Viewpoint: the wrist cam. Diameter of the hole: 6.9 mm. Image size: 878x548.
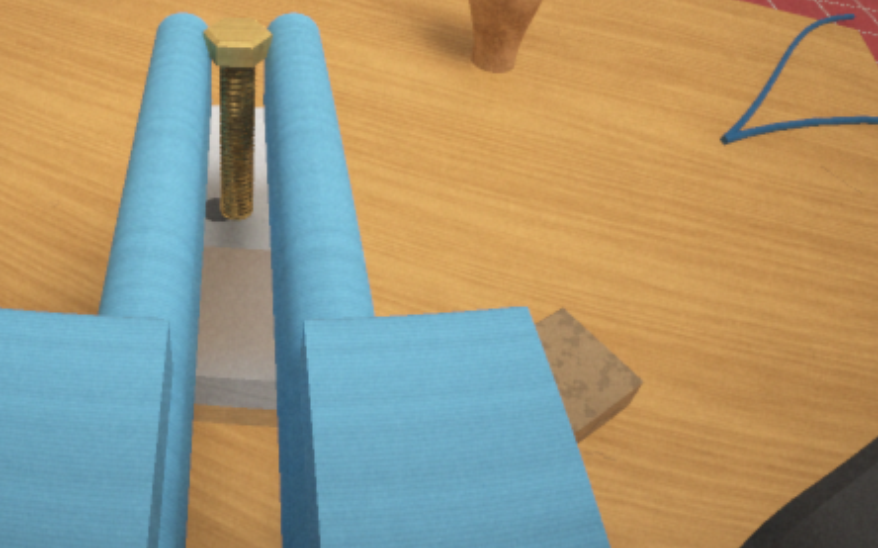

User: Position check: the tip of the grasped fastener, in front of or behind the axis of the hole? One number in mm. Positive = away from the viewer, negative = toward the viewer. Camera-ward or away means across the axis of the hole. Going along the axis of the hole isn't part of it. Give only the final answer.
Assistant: -1.7
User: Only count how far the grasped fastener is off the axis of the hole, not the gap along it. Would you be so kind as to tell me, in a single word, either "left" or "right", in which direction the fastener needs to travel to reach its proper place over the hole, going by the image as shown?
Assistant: left
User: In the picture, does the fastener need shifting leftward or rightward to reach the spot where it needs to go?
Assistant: It needs shifting leftward.
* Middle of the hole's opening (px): x=219, y=209
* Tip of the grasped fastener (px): x=236, y=210
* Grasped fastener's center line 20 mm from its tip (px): x=237, y=119
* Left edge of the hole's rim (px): x=200, y=209
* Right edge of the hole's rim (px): x=237, y=209
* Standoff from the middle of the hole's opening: 1.2 mm
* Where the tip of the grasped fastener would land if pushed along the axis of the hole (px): x=236, y=215
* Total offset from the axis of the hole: 3.6 mm
